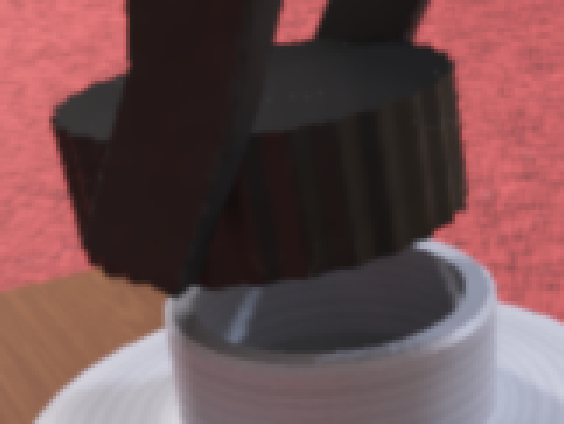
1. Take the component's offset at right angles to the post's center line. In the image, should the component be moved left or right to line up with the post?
Right
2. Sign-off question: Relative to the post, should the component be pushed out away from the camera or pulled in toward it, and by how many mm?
In toward the camera, 2.6 mm
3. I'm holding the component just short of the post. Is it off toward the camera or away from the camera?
It's off away from the camera.
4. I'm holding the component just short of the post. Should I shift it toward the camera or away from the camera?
I should shift it toward the camera.
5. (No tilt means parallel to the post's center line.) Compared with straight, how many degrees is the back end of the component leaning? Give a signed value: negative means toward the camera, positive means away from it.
+4°
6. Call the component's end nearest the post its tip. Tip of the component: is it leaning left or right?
Right.
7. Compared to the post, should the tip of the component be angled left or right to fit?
Left.
